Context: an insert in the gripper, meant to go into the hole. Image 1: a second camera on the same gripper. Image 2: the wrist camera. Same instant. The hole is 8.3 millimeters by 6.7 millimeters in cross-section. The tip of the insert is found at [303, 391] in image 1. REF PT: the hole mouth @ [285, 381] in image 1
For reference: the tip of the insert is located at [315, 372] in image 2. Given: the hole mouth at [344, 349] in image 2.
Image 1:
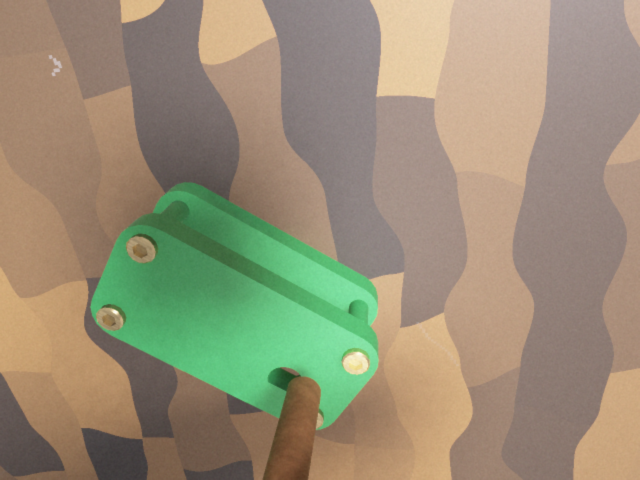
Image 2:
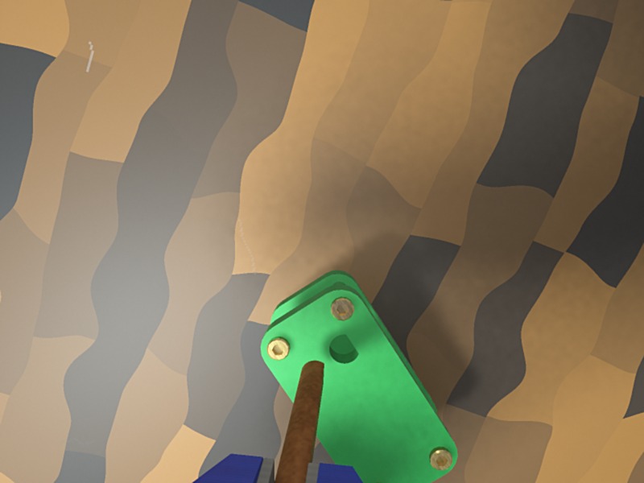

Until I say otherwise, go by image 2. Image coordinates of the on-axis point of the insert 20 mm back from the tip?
[305, 431]
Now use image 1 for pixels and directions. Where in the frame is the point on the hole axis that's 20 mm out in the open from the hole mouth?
[267, 453]
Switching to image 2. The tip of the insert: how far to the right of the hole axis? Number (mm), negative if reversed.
-7.7
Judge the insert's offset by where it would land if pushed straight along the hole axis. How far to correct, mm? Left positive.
-7.7 mm
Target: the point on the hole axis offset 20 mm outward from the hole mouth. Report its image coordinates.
[349, 384]
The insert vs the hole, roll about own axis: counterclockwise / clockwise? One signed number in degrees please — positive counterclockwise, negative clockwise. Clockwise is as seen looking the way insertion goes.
-35
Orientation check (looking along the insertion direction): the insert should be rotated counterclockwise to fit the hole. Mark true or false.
True
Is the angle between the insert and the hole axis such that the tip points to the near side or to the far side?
Near side
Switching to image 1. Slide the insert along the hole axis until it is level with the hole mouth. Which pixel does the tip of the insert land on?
[309, 363]
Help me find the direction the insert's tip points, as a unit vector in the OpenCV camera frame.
[0.09, -0.27, 0.96]
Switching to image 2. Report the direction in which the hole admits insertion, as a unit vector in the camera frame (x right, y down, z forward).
[0.00, -0.13, 0.99]
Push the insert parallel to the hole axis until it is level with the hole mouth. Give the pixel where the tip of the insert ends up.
[316, 357]
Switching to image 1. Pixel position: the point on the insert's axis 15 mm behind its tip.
[293, 440]
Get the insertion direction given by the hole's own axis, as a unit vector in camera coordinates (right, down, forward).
[0.10, -0.43, 0.90]
